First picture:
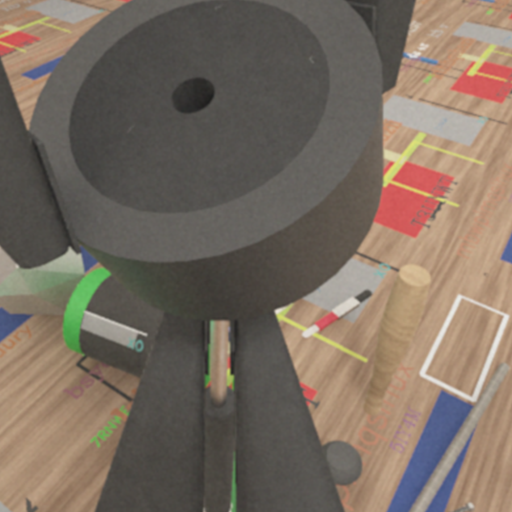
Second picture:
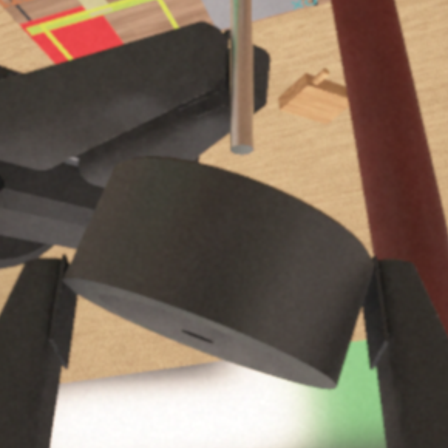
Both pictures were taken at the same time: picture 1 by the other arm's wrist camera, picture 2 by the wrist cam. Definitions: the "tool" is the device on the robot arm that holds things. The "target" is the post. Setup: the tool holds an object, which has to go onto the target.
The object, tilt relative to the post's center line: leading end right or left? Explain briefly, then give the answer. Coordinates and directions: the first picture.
Leading end at (230, 181)
20 mm back along its center line: (195, 101)
If it were straight, that would be at (233, 73)
The difference has a component of 37.3 px left
At about 7.37 px/mm, that's 37.3 / 7.37 = 5.1 mm
Its rear end leans asin(5.1 / 20) = 15° that way, so its leading end points right
Answer: right
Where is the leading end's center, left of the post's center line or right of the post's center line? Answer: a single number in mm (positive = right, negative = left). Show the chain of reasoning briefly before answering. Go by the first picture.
Leading end at (230, 181), post at (220, 224)
Gap along the axis ≈ 12.9 mm
Pushed straight on, it lands at (229, 233)
Its miss has a component of 8.9 px right
Scale that way ≈ 5.52 px/mm
Offset = 8.9 / 5.52 = 1.6 mm
Answer: 1.6
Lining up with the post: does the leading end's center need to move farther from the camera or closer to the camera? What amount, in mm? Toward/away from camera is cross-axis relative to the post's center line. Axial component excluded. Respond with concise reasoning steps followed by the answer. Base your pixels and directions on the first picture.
The first picture: leading end at (230, 181), post at (220, 224)
The second picture: leading end at (241, 222), post at (241, 149)
Let g be the gap along the axis, d the offset away from the first picture's camera, and s the offset to the right in the first picture
s ≈ 1.6 mm
In the first picture it looks 7.2 mm out along the axis: 0.68 g + 0.73 d - 0.01 s = 7.2
In the second picture it looks 12.8 mm out along the axis: 0.91 g - 0.32 d + 0.27 s = 12.8
Solving: g = 12.9 mm, d = -2.1 mm
Answer: 2.1 mm farther
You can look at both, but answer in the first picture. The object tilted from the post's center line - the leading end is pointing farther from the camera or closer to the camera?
farther
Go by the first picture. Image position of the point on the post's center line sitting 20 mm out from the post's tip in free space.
(221, 137)
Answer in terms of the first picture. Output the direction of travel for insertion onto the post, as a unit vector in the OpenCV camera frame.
[-0.01, 0.68, 0.73]
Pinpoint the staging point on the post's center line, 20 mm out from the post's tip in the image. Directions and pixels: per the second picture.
(242, 257)
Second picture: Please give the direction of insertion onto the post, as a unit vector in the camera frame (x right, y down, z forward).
[0.00, -0.94, 0.35]
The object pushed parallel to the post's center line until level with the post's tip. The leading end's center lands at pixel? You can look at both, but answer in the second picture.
(240, 156)
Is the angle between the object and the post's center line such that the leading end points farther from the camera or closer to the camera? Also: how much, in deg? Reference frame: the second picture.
1° closer
